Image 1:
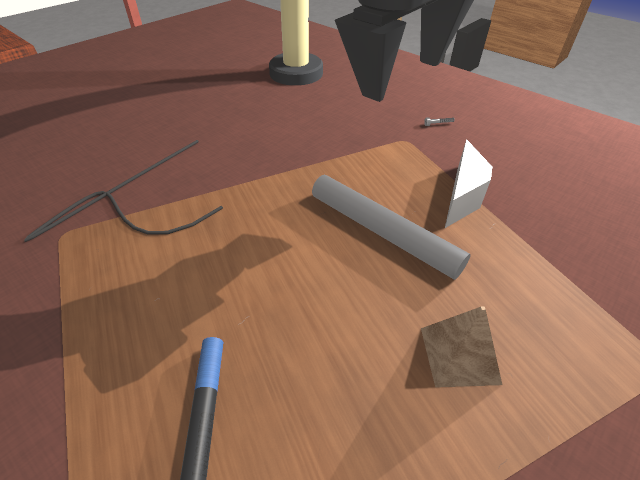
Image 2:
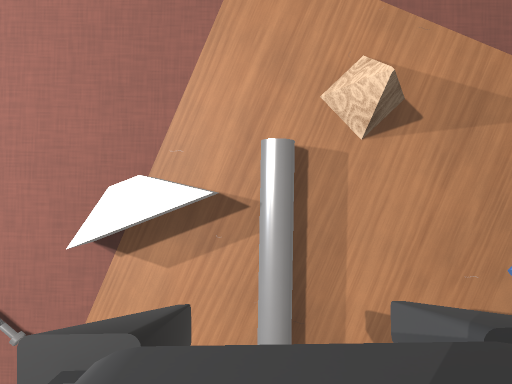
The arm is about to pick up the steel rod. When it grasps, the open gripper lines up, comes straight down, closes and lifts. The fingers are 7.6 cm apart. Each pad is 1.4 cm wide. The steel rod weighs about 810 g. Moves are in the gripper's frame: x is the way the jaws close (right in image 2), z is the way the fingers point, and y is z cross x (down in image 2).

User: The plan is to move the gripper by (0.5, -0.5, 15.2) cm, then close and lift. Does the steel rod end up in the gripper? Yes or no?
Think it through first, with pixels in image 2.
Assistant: Open fingertips: (234, 247) and (325, 246)
Their height above the table: 0.8 cm
Way in: clear.
The fingers overlap it by 2.0 cm from their tips.
Width at the pads: 2.7 cm
Once gripped, the pads press on it head-on.
Weight: about 810 g
Center of mass: (276, 248), 0.0 cm horizontally from the middle of where it's gripped
The pads can hold that.
Answer: Yes

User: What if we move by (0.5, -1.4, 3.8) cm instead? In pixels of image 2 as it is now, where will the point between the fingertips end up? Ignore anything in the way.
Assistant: (292, 263)

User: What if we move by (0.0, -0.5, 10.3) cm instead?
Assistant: (276, 257)
